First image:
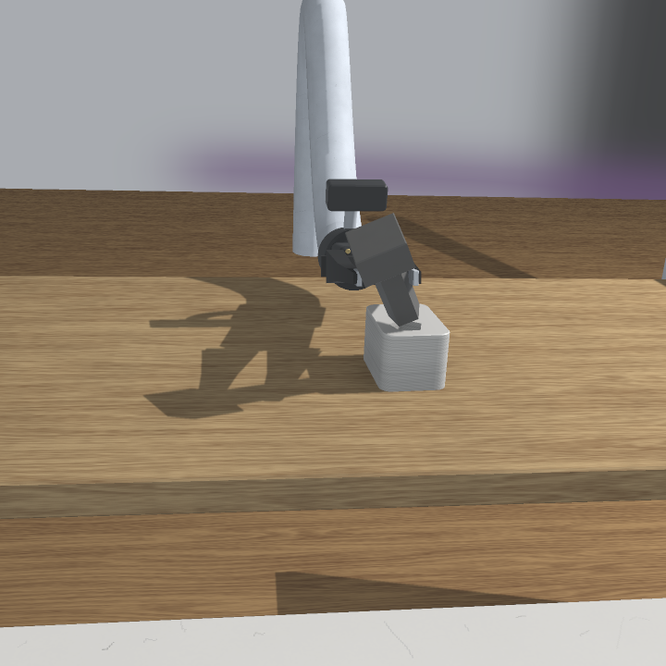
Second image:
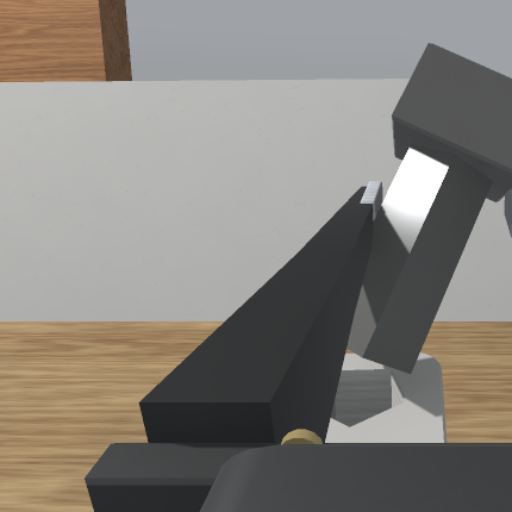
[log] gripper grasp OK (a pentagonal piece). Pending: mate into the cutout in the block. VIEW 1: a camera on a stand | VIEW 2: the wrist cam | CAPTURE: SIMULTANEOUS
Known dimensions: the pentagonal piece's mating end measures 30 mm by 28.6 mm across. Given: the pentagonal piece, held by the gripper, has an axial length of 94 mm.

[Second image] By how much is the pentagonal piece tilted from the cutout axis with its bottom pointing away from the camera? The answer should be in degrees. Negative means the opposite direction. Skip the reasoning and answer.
-19
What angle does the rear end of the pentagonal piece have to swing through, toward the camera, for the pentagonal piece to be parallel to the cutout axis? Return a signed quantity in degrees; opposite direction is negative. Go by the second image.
19
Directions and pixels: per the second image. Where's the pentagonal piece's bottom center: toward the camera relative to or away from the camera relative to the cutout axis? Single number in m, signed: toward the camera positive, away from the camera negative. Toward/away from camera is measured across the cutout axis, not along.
-0.0017
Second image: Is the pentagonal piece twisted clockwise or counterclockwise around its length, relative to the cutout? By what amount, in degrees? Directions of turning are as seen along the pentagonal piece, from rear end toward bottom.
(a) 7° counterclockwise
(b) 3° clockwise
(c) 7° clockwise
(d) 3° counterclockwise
b
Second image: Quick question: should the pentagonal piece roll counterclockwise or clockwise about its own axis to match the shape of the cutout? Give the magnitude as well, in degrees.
3° counterclockwise
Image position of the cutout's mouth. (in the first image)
[406, 325]
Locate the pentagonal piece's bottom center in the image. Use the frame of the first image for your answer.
[405, 313]
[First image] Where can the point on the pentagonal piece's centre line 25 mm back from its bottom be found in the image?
[397, 294]
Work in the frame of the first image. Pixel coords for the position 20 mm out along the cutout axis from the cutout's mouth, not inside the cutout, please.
[408, 304]
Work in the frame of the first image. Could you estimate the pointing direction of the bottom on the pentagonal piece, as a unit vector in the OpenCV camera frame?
[0.33, 0.65, 0.69]
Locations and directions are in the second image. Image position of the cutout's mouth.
[357, 392]
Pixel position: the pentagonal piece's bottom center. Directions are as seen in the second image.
[366, 351]
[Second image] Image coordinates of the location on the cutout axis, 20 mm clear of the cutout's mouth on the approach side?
[355, 330]
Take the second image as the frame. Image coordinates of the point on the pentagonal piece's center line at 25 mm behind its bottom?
[400, 274]
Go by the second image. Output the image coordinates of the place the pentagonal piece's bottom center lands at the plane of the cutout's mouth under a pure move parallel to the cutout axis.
[367, 388]
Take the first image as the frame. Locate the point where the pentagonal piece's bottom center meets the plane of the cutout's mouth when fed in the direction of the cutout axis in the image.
[404, 326]
